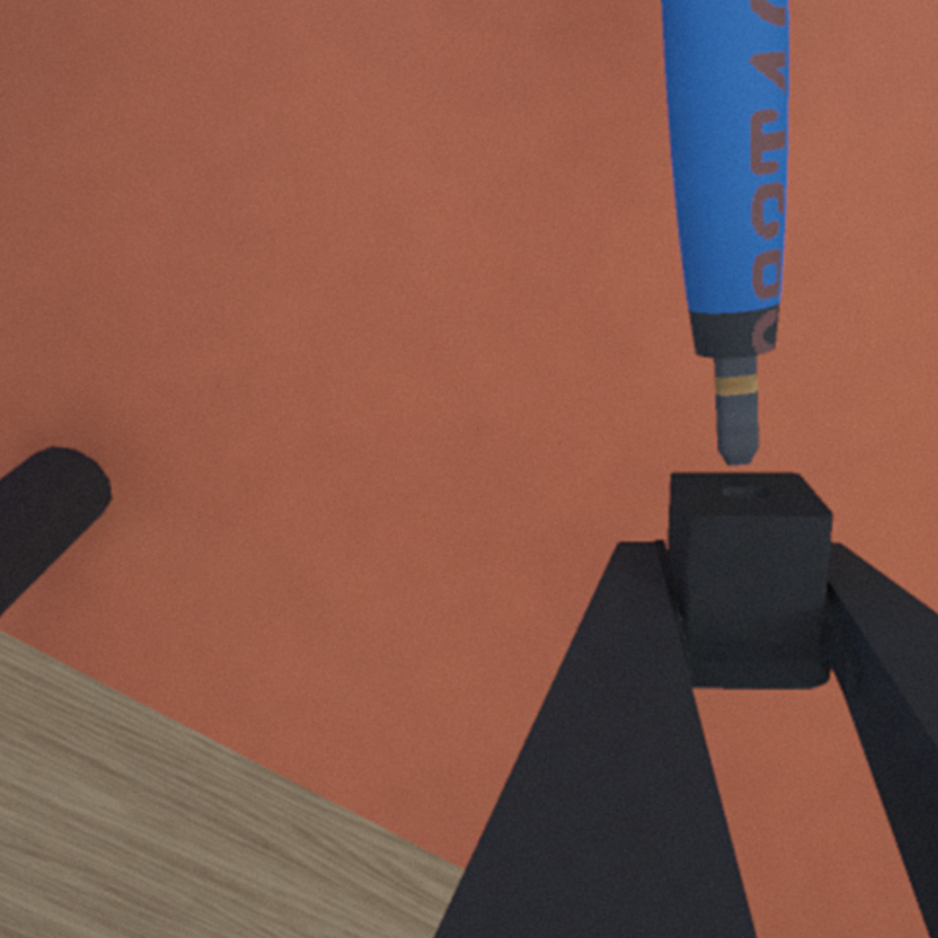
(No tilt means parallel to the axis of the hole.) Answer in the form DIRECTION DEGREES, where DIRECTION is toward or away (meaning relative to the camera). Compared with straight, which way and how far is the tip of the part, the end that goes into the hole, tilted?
away 7
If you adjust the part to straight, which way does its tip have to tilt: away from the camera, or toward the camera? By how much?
Toward the camera, 7 degrees
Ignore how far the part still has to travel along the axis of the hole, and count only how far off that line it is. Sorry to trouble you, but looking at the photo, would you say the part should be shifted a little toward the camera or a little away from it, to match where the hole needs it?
toward
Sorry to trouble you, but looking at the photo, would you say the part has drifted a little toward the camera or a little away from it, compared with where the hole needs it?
away
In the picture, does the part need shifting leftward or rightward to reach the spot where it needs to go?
It needs shifting rightward.
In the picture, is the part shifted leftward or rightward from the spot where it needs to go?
It's shifted leftward.
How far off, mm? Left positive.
1.3 mm
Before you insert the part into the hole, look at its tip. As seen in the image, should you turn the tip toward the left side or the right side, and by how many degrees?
The left side, 5 degrees
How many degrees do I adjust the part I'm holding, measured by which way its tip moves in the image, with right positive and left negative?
-5°
